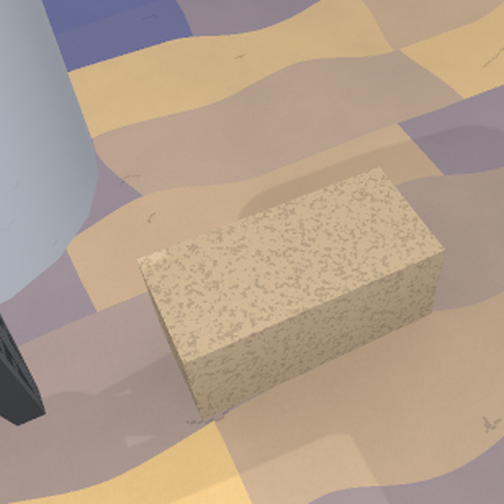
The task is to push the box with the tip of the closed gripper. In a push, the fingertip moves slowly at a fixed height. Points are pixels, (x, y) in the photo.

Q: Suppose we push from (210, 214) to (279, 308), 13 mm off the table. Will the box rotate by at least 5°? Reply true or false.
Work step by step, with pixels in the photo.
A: In the photo, it goes mostly down.
The center of mass is at (294, 288).
The push's line passes left of the center of mass.
Pushing down, left of the center of mass, turns it counterclockwise.
Answer: true
